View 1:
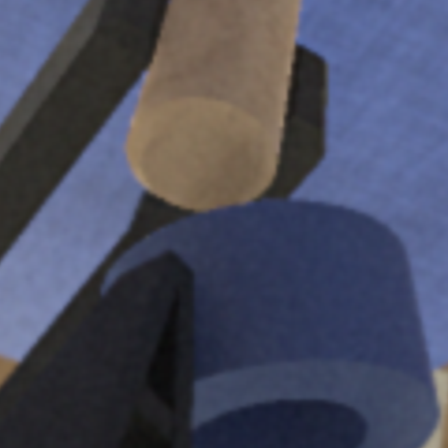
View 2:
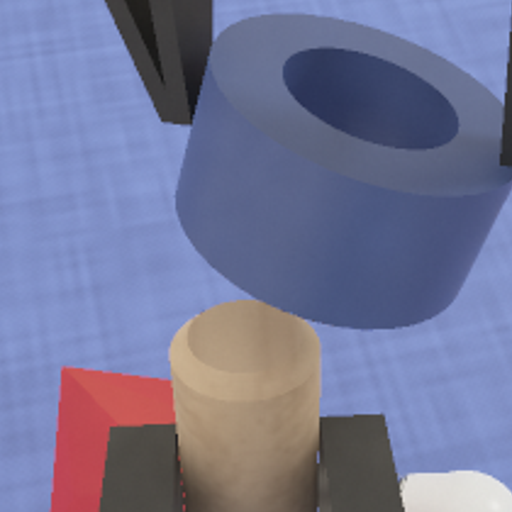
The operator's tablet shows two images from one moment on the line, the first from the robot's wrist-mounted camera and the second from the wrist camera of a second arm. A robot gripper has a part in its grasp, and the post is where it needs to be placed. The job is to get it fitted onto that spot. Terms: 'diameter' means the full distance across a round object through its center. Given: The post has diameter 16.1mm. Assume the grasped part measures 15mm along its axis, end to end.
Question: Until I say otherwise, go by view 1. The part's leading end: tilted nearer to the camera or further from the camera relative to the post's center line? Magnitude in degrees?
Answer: 9 degrees nearer
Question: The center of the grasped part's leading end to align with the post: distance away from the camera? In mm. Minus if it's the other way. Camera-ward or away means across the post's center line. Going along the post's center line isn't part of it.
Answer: -2
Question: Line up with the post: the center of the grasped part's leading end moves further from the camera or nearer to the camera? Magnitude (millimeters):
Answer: 2 mm nearer
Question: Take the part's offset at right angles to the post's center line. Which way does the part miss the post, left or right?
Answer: right
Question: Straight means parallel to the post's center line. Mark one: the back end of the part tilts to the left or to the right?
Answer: right
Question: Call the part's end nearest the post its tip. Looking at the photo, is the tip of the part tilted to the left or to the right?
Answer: To the left.
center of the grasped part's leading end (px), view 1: (257, 286)
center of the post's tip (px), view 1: (198, 169)
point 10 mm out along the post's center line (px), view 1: (181, 242)
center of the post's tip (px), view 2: (244, 335)
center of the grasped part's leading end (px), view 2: (322, 228)
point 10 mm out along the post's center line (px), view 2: (241, 257)
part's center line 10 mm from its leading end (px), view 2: (354, 143)
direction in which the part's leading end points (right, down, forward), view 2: [-0.29, 0.73, 0.63]
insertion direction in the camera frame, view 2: [-0.01, 0.78, 0.63]
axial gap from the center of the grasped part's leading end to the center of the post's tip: 12 mm
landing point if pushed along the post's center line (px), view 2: (320, 323)
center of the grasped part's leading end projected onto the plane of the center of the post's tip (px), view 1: (271, 195)
